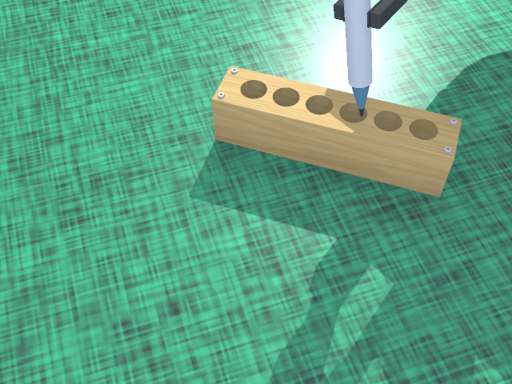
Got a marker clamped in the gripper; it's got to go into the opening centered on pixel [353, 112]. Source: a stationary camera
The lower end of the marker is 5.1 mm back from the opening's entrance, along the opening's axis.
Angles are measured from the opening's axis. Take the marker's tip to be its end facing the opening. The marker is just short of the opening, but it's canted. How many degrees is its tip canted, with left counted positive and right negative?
-10°
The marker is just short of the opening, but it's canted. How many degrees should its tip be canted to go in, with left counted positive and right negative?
+10°
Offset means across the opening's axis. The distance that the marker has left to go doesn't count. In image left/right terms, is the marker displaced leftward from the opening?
No
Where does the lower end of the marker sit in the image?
x=361, y=115
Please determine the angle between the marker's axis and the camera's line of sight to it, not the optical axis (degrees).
50
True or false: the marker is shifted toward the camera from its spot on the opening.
True
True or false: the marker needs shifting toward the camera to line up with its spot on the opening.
False
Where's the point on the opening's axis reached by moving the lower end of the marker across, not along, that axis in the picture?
x=354, y=107
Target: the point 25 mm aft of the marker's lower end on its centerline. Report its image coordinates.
x=360, y=86
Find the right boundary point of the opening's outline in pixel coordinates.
x=367, y=114
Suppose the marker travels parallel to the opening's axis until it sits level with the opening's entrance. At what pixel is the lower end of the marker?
x=360, y=120
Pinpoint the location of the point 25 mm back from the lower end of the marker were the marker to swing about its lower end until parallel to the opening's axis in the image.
x=366, y=89
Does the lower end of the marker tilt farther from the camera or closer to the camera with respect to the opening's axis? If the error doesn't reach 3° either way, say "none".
Closer
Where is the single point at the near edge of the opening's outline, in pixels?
x=351, y=122
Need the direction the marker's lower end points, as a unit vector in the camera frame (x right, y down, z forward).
[0.15, 0.69, 0.71]
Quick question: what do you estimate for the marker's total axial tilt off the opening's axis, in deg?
11
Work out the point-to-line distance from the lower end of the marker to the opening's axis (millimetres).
9.0
